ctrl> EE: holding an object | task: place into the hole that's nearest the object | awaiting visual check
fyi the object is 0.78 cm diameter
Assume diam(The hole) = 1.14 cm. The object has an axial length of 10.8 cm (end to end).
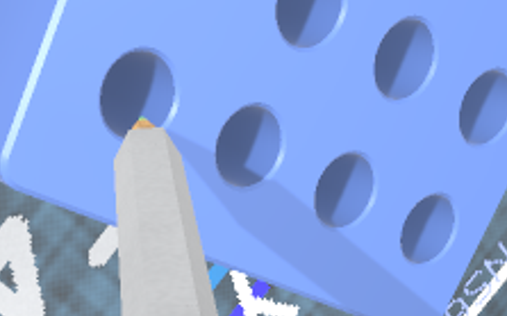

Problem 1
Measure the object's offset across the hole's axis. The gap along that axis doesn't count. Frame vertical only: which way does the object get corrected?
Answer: Toward the top

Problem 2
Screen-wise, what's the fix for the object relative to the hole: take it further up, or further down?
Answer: Take it further up on the screen.

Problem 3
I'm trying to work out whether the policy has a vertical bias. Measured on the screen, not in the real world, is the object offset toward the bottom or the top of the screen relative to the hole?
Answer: Bottom

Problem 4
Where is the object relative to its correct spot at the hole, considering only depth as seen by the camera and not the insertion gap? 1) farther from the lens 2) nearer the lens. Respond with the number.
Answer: 2

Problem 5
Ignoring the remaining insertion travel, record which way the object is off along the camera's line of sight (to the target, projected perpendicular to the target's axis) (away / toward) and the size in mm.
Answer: Toward, 1.3 mm

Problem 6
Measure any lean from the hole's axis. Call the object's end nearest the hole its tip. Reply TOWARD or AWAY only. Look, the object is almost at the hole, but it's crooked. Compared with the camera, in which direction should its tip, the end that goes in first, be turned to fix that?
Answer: TOWARD

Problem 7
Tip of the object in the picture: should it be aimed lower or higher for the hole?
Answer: lower

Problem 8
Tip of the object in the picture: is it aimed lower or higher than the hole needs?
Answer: higher

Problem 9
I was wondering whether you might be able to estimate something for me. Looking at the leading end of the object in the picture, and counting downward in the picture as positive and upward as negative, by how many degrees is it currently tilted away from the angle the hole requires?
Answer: -12°
